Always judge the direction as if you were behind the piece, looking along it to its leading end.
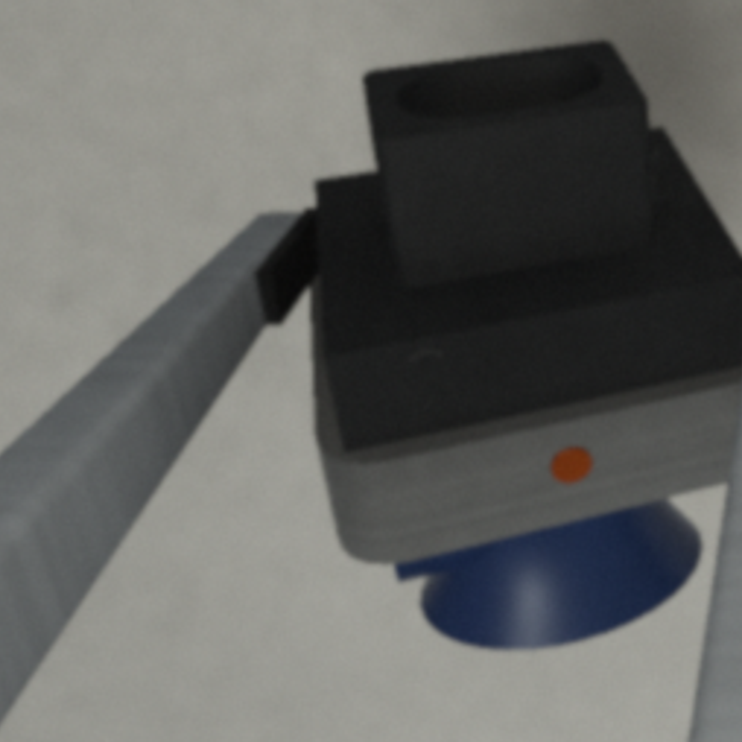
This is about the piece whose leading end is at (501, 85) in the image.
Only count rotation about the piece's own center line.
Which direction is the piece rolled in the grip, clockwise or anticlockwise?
clockwise
